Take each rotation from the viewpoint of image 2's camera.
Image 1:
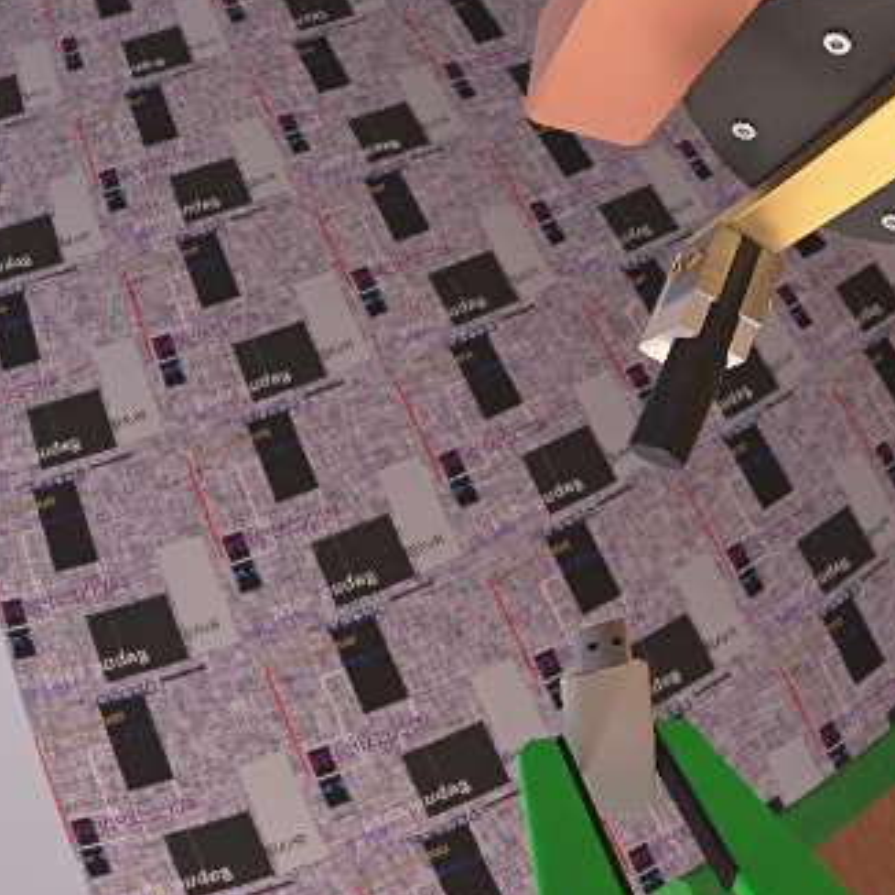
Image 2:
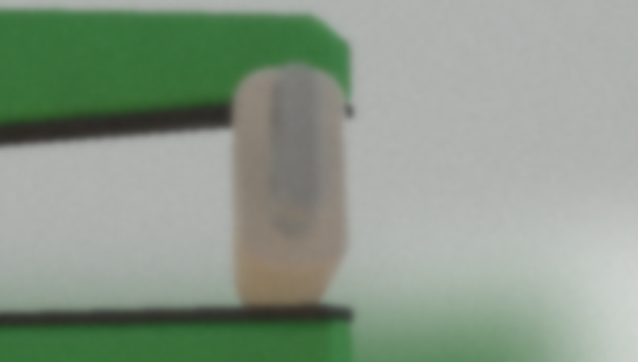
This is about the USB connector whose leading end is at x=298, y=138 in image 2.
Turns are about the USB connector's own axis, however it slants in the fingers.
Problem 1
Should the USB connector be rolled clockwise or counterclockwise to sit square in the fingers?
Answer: clockwise

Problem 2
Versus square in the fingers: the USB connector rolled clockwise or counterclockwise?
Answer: counterclockwise
